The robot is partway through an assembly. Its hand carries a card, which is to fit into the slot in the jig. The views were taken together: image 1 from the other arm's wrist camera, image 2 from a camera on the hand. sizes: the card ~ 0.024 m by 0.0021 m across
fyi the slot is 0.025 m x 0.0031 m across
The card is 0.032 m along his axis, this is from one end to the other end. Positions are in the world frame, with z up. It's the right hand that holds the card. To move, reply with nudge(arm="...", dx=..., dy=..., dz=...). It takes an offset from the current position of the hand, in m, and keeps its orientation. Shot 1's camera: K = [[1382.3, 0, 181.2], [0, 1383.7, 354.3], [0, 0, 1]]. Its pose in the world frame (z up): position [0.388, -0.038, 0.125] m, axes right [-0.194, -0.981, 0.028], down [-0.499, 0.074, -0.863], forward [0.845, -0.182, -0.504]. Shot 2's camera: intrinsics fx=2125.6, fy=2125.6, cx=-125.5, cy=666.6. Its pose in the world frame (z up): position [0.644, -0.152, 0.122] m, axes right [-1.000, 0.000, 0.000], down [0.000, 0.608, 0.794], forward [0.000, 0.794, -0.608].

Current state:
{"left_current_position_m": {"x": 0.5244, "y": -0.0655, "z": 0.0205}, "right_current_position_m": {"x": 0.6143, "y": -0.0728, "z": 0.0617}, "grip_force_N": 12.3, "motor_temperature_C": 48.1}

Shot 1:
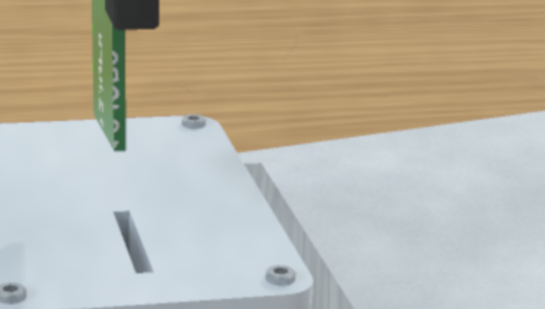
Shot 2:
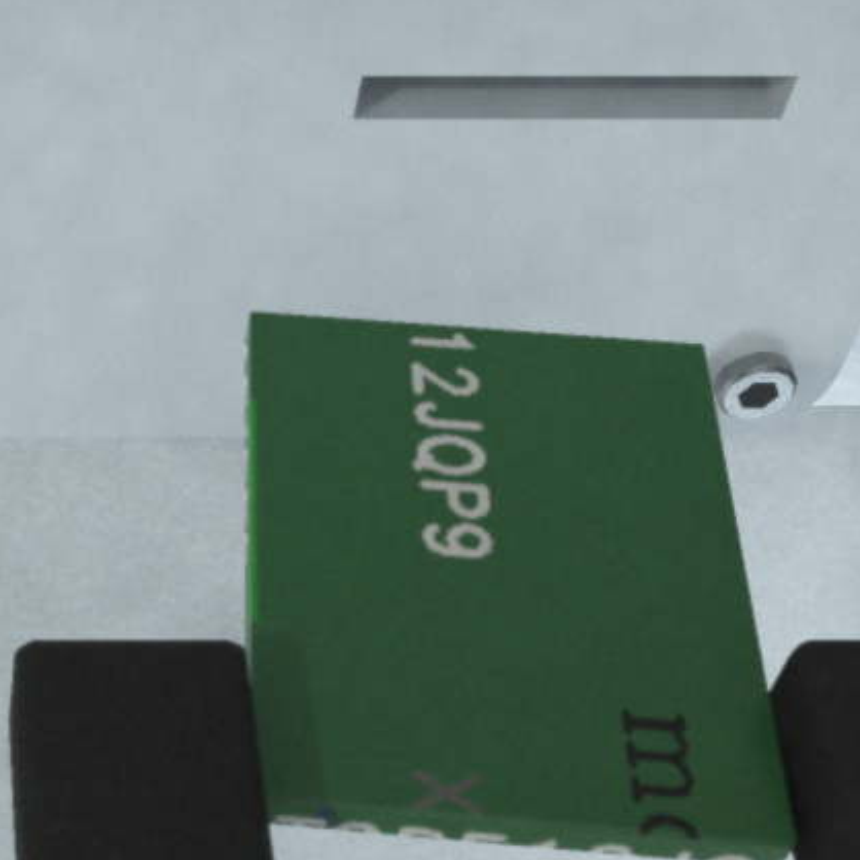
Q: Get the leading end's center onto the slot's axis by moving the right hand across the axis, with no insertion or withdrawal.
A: nudge(arm="right", dx=-0.0082, dy=-0.0029, dz=0.0000)
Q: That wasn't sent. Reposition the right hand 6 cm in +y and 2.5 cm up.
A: nudge(arm="right", dx=0.0000, dy=0.0600, dz=0.0250)
